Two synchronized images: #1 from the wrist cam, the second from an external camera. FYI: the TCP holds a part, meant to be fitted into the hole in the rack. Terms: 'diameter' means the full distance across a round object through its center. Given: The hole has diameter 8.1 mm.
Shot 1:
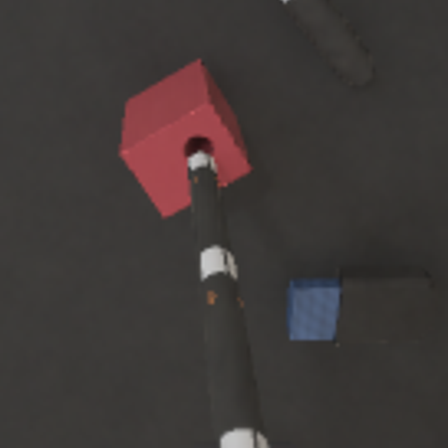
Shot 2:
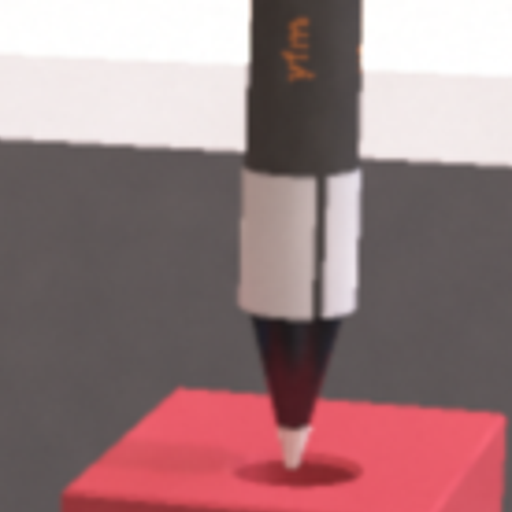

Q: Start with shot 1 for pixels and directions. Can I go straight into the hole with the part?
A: Yes. It's lined up and straight, so guide it straight in.
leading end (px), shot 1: (198, 151)
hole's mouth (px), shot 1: (199, 150)
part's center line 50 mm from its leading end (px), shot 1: (210, 231)
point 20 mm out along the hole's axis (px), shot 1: (203, 177)
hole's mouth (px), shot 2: (294, 468)
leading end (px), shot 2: (291, 465)
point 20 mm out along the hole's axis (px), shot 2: (304, 172)
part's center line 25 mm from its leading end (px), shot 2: (303, 93)
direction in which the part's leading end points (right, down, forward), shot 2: [0.02, 0.96, 0.29]
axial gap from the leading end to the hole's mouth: 0.2 mm
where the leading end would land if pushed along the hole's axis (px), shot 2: (291, 467)
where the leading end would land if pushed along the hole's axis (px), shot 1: (198, 151)
